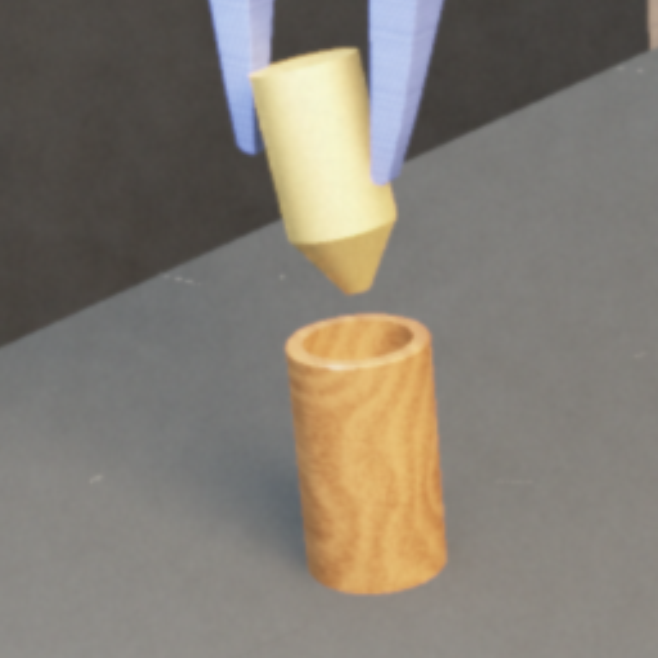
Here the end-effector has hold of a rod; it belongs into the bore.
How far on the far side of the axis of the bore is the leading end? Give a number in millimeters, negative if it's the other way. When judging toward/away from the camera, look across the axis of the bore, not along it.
0

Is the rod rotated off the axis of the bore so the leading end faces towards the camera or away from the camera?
towards

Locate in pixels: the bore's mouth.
(357, 339)

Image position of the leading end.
(357, 289)

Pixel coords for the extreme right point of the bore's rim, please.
(413, 334)

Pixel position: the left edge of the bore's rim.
(302, 344)

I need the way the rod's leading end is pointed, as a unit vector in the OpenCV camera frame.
[0.24, 0.95, 0.22]

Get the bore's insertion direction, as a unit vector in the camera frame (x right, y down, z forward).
[0.09, 0.94, 0.34]

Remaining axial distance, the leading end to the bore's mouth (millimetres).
10 mm

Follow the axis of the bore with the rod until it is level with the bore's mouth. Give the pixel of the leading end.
(361, 338)

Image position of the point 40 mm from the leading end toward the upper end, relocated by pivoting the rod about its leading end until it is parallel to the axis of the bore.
(340, 89)

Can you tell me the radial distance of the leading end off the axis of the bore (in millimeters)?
1 mm
